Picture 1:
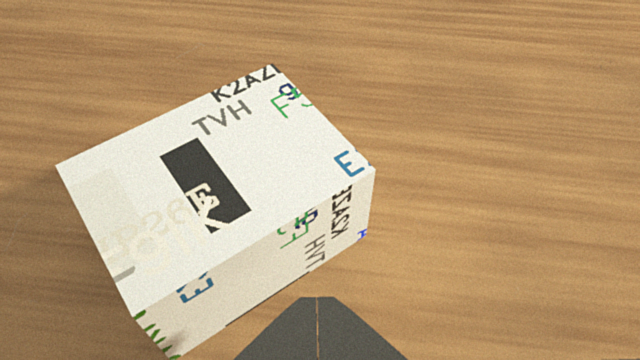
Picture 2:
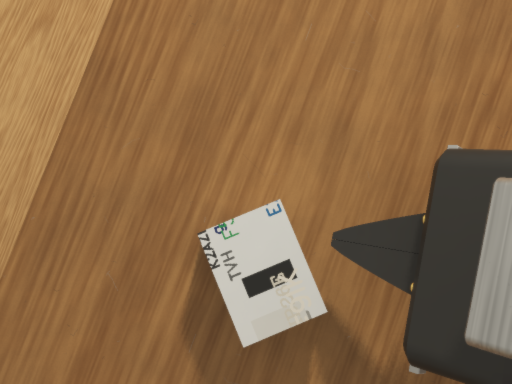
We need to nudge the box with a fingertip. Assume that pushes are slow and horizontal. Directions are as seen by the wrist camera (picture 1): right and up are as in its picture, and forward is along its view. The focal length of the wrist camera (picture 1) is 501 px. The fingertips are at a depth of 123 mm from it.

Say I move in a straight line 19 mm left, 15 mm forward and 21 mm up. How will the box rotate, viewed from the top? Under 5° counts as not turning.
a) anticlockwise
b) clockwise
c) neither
c
